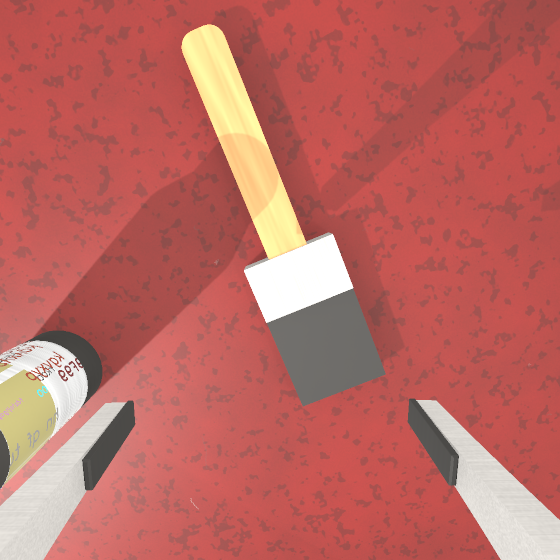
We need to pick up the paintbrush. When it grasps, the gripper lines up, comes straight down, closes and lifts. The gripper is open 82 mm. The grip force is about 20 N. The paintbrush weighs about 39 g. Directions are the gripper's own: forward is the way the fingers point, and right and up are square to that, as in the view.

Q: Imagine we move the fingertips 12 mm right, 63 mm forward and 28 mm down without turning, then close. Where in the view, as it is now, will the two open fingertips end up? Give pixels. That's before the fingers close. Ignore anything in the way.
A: (211, 396) and (380, 394)

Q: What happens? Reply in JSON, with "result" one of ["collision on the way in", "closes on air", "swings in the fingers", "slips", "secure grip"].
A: {"result": "slips"}

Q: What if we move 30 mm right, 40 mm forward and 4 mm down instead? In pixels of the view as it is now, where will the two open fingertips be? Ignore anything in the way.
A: (245, 368) and (443, 367)

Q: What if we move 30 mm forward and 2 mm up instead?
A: (163, 366) and (379, 365)

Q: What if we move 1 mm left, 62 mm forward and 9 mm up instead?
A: (181, 324) and (359, 323)

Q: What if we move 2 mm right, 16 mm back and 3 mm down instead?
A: (120, 456) and (437, 453)

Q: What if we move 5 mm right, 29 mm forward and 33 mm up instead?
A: (171, 285) and (397, 285)

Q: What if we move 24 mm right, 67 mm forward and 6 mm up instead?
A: (236, 325) and (407, 325)

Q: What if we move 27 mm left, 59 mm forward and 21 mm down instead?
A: (125, 386) and (302, 384)
